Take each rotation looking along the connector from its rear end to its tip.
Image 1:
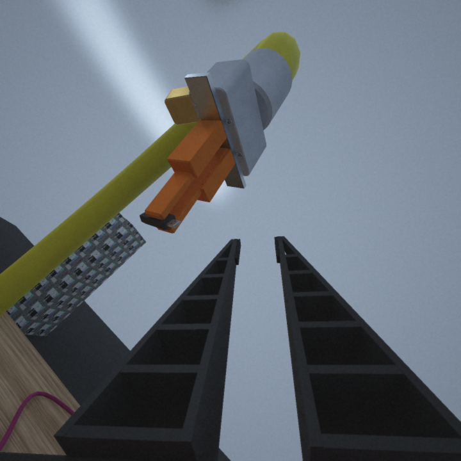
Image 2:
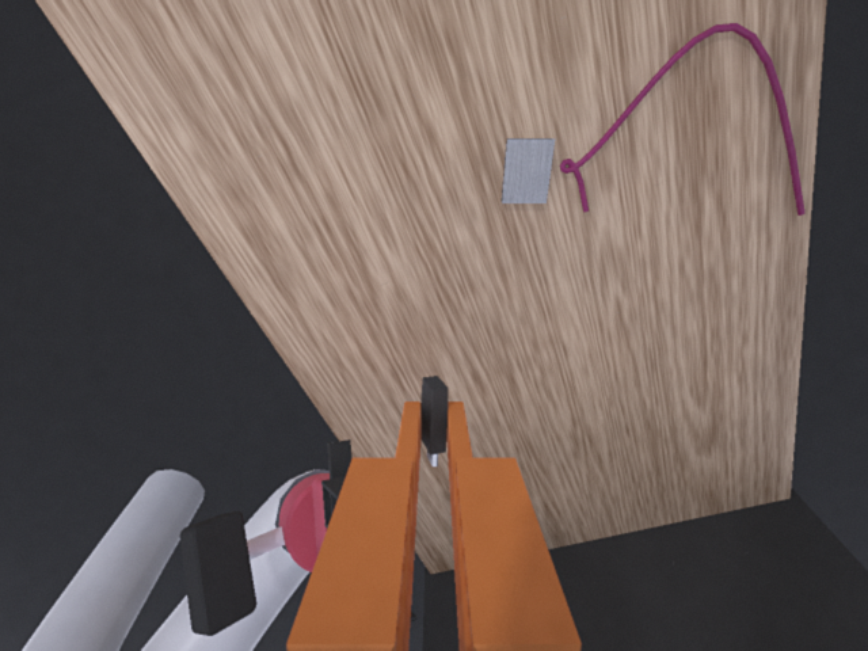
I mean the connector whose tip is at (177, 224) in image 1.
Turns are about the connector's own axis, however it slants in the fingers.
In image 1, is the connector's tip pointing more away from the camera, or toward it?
Toward
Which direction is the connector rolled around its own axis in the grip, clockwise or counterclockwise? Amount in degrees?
20° counterclockwise
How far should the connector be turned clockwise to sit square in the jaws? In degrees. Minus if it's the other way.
20
